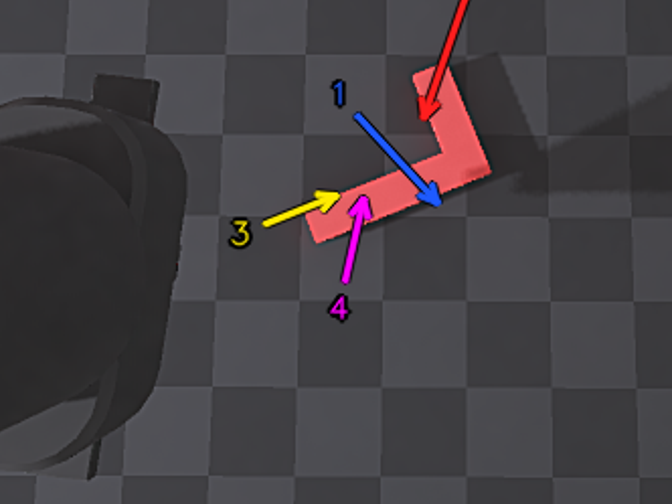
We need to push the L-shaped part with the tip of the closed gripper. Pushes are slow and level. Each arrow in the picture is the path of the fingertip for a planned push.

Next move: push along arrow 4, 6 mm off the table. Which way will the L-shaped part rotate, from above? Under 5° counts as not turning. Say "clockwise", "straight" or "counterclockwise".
clockwise

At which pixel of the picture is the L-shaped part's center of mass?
[412, 165]

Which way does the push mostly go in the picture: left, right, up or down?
up

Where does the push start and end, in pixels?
From [345, 280] to [363, 199]
